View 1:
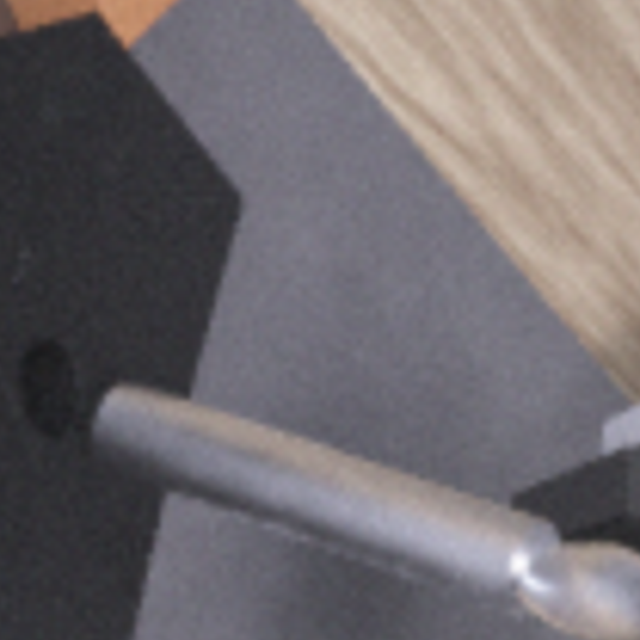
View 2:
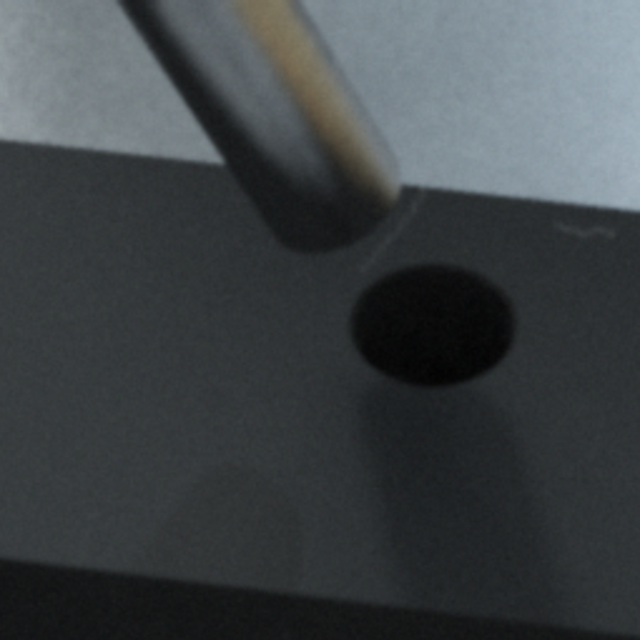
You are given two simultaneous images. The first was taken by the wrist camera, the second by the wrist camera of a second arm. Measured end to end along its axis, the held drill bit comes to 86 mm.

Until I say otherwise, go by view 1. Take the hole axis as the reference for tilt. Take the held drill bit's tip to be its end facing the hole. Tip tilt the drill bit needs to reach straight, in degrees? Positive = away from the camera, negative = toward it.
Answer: -6.3°
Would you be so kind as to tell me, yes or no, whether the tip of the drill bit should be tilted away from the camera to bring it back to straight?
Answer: No
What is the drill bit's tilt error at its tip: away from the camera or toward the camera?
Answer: The tip is off by 6.3° away from the camera.
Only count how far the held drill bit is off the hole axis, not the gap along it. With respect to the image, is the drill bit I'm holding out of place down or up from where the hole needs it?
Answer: down
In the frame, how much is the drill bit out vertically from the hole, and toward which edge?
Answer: 3.6 mm, toward the bottom edge
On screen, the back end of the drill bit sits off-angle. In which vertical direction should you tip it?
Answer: Up
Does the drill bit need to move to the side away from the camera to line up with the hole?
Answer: Yes
